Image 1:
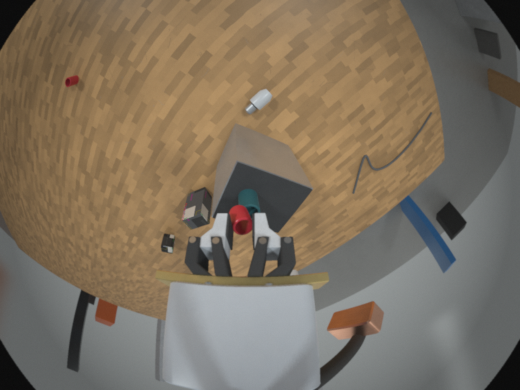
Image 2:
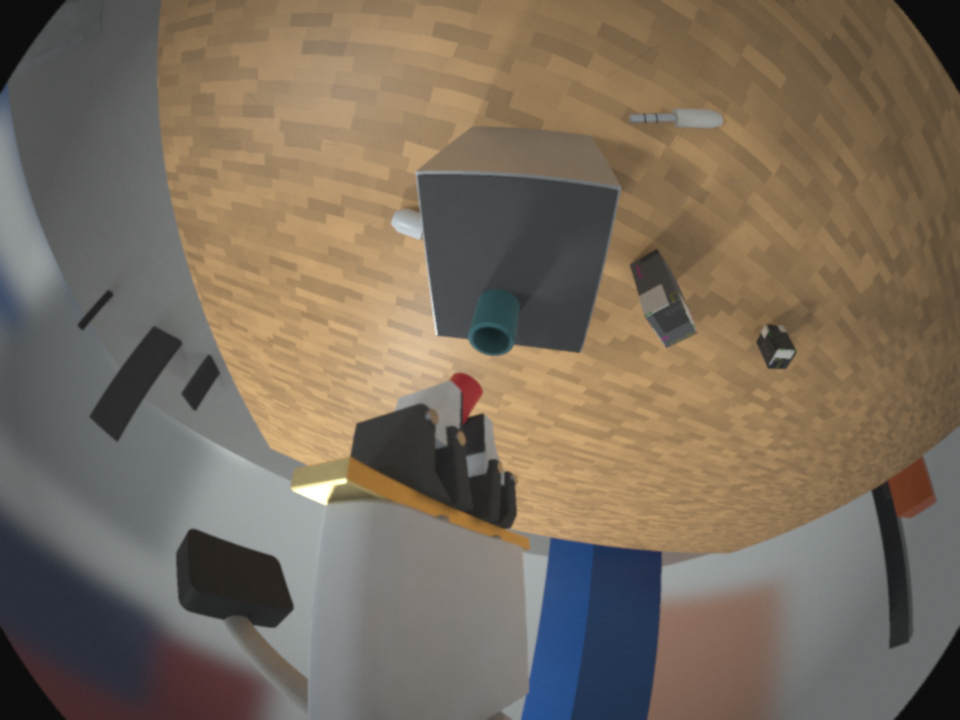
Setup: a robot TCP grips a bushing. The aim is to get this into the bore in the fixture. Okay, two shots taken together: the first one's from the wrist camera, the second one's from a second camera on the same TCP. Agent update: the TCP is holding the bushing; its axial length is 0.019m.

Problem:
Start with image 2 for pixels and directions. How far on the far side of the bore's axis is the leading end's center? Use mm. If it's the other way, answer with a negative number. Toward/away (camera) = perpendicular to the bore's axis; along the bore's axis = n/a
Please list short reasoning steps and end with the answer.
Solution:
Image 2: leading end at (466, 385), bore at (490, 340)
Image 1: leading end at (238, 213), bore at (249, 212)
Let g be the gap along the axis, d the offset away from image 2's camera, and s the offset to the right in image 2
s ≈ -5.2 mm
In image 2 it looks 20.5 mm out along the axis: 0.71 g + 0.7 d + 0.02 s = 20.5
In image 1 it looks -0.4 mm out along the axis: 0.71 g - 0.44 d + 0.54 s = -0.4
Solving: g = 13.3 mm, d = 16.0 mm
=> 16.0
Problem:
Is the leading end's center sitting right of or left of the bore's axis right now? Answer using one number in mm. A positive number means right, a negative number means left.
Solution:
-5.2
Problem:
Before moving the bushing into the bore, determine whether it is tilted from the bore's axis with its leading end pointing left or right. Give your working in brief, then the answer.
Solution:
Leading end at (466, 385)
10 mm back along its center line: (454, 402)
If it were straight, that would be at (461, 405)
The difference has a component of 7.4 px left
At about 2.5 px/mm, that's 7.4 / 2.5 = 3.0 mm
Its back end leans asin(3.0 / 10) = 17° that way, so its leading end points right
=> Right
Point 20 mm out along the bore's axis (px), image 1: (251, 229)
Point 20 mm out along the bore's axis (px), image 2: (482, 378)
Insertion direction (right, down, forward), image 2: [0.18, -0.74, 0.65]
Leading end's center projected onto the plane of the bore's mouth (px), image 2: (473, 362)
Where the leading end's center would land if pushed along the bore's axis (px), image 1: (237, 202)
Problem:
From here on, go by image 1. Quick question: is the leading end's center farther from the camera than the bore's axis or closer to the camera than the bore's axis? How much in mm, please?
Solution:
Closer, 13.7 mm
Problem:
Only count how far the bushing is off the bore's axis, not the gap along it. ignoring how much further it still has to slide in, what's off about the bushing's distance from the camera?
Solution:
it's too close
